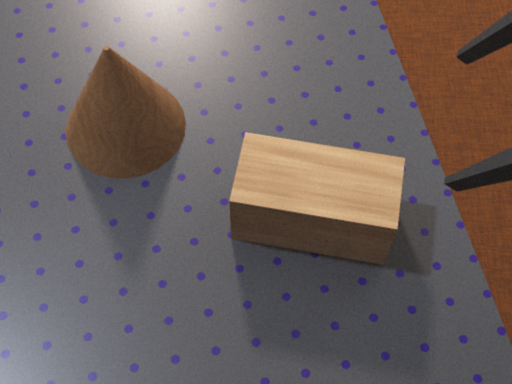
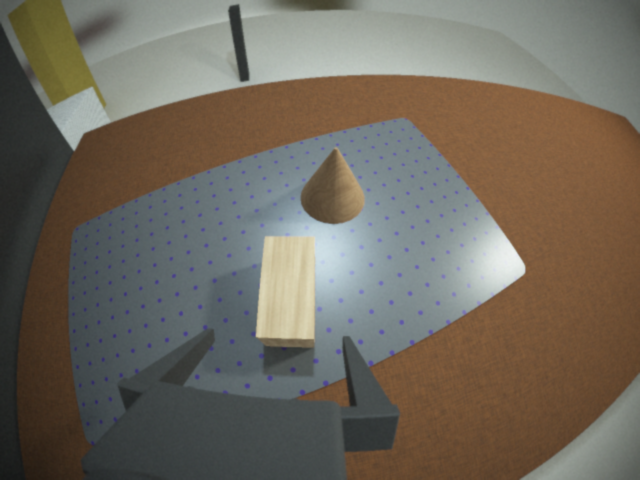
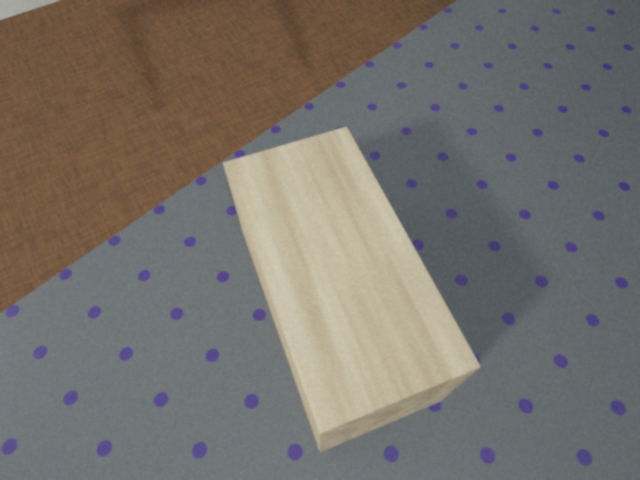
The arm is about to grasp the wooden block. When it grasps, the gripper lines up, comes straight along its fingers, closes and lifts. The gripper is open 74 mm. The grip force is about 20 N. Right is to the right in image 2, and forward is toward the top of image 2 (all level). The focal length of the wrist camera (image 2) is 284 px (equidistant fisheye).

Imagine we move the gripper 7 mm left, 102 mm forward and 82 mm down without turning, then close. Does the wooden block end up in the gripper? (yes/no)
yes

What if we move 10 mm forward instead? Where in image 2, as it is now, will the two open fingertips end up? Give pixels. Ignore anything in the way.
(216, 318) and (342, 324)

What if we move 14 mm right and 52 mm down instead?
(255, 349) and (355, 352)

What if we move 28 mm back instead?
(210, 382) and (343, 391)

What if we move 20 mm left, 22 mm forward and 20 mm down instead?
(201, 306) and (308, 313)

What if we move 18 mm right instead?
(243, 337) and (374, 340)

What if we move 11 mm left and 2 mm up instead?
(196, 332) and (322, 341)

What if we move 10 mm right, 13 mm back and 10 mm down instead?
(233, 360) and (359, 365)

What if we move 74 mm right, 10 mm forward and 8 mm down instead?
(340, 325) and (454, 321)
